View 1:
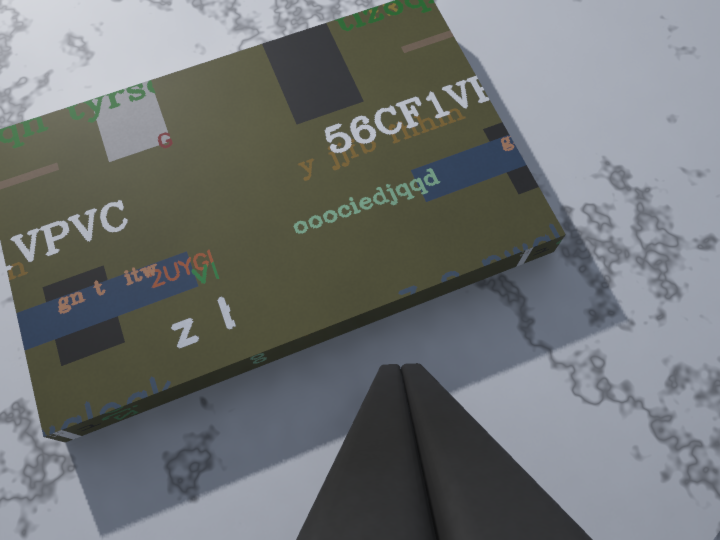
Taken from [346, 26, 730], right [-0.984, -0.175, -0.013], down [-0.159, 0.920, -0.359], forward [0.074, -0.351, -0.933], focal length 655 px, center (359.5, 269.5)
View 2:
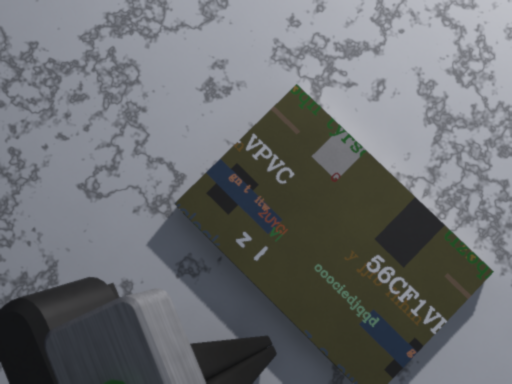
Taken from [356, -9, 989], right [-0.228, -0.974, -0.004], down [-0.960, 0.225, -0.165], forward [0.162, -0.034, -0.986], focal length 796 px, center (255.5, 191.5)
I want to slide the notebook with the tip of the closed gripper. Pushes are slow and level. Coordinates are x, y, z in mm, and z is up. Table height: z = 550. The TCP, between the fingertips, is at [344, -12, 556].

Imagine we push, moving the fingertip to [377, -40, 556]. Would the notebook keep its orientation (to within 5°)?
Yes.
